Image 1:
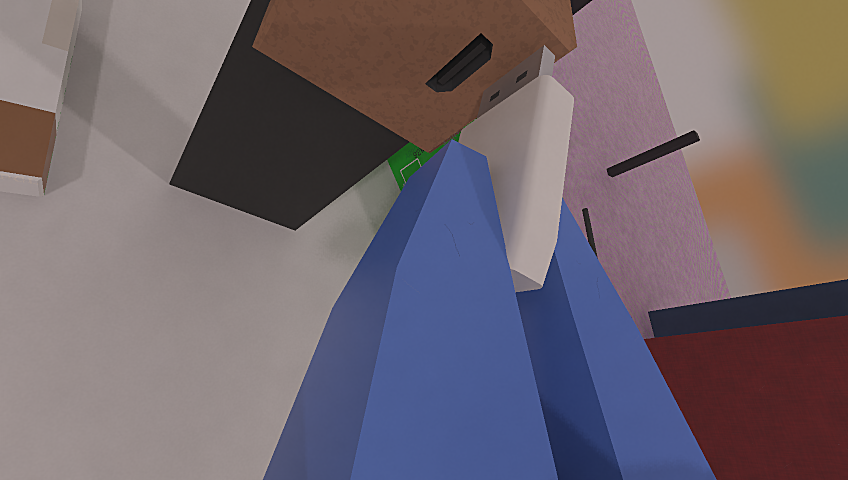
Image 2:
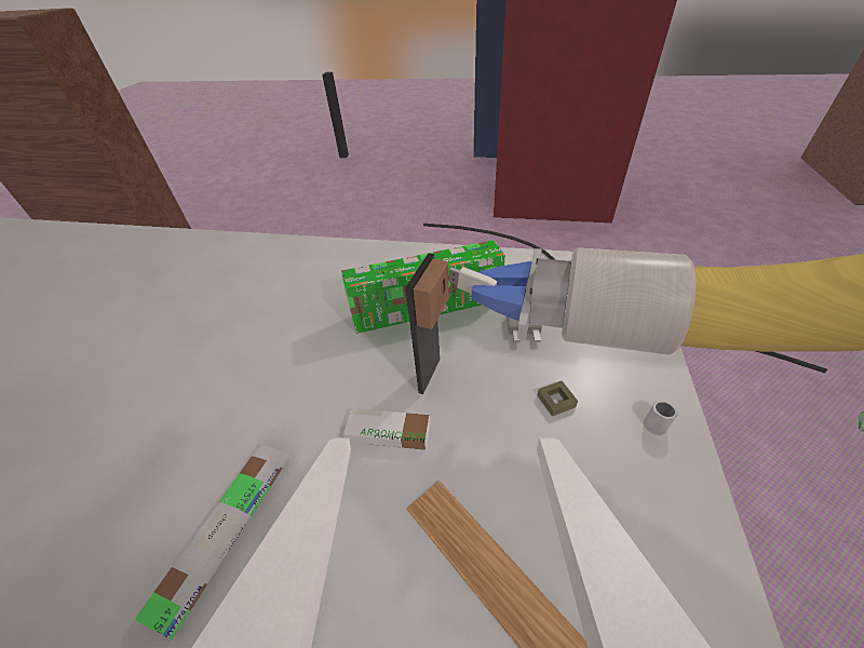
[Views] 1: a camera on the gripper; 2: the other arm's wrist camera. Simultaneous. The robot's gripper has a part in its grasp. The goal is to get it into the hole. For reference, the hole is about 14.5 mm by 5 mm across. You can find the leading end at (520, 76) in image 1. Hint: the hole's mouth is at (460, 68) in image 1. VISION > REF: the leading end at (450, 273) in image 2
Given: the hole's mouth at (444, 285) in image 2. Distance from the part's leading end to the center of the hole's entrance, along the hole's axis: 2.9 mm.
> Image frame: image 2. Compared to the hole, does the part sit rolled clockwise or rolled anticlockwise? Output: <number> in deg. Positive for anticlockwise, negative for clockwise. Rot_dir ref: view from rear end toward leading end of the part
4
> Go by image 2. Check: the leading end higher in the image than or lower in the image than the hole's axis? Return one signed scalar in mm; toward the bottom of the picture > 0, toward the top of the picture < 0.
-10
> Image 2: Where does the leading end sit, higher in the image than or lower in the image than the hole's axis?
higher
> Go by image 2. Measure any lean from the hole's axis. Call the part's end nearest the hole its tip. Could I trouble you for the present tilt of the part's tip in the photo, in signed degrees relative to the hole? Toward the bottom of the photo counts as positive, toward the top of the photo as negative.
-10°
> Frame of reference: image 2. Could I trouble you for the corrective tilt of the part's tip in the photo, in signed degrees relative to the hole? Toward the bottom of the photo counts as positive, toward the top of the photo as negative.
+10°
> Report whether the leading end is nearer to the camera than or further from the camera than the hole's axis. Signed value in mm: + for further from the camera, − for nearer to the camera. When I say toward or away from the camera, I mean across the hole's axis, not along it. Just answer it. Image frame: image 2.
1
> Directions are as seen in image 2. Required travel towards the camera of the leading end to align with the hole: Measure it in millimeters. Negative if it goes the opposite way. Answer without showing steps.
1
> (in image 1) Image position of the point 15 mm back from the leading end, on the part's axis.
(506, 143)
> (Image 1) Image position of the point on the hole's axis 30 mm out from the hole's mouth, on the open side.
(454, 210)
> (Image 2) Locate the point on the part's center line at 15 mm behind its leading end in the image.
(466, 280)
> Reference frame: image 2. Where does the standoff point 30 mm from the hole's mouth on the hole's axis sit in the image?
(479, 292)
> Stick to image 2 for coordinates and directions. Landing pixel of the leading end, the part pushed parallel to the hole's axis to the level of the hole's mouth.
(446, 273)
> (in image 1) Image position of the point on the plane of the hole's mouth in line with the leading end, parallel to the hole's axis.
(519, 65)
